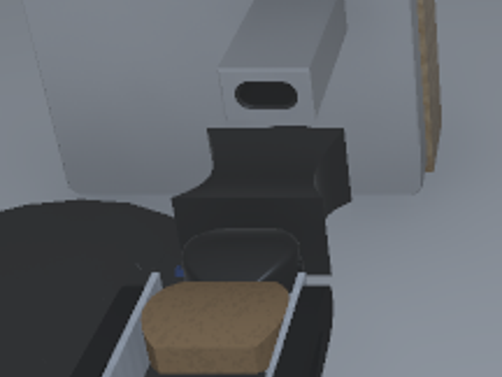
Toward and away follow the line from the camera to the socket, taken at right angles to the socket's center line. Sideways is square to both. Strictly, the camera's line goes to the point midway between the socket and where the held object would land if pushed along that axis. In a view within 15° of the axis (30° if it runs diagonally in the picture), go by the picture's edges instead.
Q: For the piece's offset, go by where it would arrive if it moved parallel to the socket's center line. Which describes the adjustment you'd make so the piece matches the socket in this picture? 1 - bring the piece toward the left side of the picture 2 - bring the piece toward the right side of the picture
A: 1
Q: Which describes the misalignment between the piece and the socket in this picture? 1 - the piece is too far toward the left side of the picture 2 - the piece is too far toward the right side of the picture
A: 2
